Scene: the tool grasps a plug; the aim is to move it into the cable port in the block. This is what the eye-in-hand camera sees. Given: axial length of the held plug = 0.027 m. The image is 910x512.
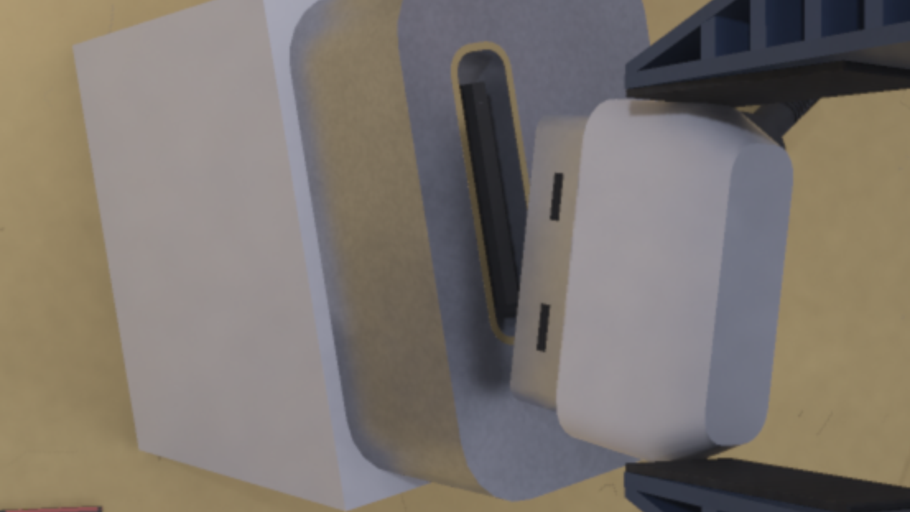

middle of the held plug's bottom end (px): (542, 257)
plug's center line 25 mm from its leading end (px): (731, 292)
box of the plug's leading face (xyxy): [509, 113, 575, 400]
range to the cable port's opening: 16.8 cm
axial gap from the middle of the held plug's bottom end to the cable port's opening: 5 mm
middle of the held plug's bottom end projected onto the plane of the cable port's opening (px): (511, 257)
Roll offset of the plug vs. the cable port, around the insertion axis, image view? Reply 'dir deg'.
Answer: cw 12
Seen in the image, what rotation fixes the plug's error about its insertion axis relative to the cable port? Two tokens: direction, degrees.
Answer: anticlockwise 12
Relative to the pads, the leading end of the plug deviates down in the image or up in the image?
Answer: up
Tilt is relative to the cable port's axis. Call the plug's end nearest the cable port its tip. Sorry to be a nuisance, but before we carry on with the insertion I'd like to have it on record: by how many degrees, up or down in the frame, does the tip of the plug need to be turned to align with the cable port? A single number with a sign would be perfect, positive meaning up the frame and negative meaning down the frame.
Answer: -7°
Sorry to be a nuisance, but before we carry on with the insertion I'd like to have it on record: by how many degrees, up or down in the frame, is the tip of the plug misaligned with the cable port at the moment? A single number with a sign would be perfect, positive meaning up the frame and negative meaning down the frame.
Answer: +7°
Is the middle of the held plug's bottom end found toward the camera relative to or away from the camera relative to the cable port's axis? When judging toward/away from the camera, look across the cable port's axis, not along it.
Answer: away
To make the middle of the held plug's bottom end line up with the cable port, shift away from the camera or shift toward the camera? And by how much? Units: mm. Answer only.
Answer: toward, 1 mm
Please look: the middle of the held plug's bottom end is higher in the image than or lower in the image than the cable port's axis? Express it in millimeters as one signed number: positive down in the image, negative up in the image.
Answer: 8
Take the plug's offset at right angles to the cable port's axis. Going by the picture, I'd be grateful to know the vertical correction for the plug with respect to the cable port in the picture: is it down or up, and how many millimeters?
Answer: Up, 8 mm
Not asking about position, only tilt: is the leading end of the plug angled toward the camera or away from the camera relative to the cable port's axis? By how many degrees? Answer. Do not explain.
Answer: toward, 2°
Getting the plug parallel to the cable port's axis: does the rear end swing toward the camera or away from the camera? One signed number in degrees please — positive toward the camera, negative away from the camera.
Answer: 2
